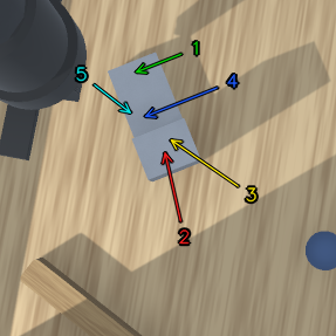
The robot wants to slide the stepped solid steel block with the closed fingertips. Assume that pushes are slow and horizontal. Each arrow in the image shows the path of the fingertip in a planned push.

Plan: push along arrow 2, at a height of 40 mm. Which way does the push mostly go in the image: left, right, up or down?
up

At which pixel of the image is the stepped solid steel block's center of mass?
(160, 132)

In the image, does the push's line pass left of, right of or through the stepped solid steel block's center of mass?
Through it

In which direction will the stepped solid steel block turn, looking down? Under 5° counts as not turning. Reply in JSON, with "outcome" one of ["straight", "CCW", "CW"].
{"outcome": "straight"}
